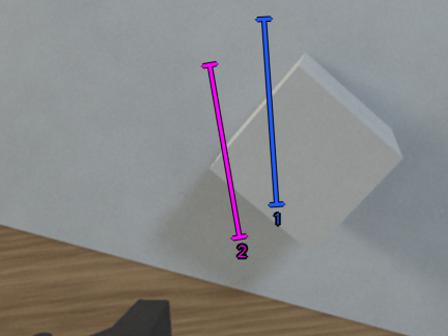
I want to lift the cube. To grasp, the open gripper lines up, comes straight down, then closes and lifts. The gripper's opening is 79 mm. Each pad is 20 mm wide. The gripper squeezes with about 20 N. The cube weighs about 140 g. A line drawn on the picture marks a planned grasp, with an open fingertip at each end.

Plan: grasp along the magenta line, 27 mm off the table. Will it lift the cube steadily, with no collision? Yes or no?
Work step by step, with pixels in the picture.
Open fingertips: [209, 64] and [239, 237]
Way in: clear.
The fingers overlap it by 27 mm from their tips.
They meet a corner or a slope.
That's too steep for friction to hold.
Answer: No
